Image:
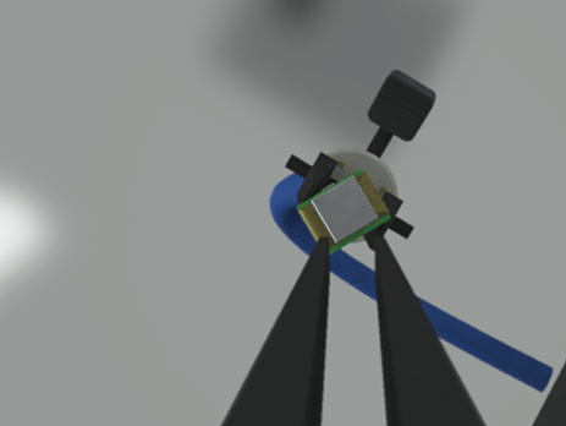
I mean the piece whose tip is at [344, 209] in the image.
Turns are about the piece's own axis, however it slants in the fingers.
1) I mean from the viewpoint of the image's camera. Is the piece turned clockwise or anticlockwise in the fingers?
clockwise
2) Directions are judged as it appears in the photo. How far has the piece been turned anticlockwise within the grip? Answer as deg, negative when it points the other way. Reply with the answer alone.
-29
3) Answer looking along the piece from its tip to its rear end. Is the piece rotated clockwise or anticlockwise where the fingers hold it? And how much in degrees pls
clockwise, 29°
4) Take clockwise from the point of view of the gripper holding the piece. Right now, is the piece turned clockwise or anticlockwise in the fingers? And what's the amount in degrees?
anticlockwise, 29°
